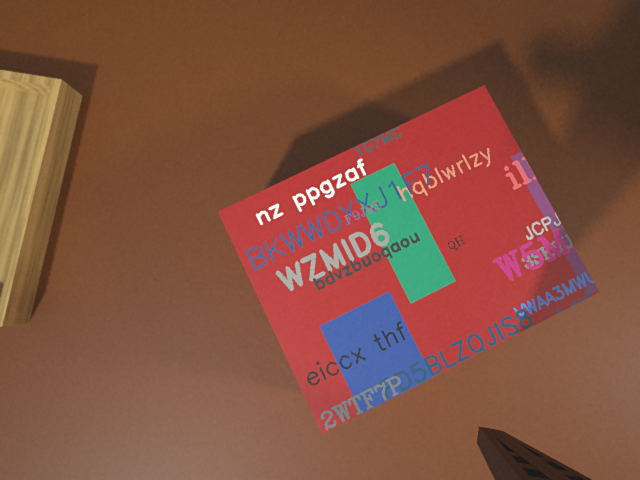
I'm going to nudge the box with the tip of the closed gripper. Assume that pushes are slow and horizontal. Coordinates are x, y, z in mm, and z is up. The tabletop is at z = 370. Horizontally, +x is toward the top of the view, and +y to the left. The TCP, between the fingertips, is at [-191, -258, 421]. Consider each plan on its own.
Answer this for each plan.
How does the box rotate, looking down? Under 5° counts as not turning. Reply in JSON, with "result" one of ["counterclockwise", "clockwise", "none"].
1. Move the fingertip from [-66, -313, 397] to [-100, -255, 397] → {"result": "none"}
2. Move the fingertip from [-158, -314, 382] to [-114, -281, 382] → {"result": "counterclockwise"}
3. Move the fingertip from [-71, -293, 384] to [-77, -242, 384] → {"result": "counterclockwise"}
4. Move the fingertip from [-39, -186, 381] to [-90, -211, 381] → {"result": "none"}
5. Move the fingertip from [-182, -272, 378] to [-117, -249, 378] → {"result": "counterclockwise"}
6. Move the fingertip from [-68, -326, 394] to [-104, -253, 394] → {"result": "none"}
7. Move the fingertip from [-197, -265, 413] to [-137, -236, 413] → {"result": "none"}
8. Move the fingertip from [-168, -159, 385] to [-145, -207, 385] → {"result": "counterclockwise"}
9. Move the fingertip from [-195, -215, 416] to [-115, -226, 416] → {"result": "clockwise"}
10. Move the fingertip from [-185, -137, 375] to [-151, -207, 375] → {"result": "counterclockwise"}
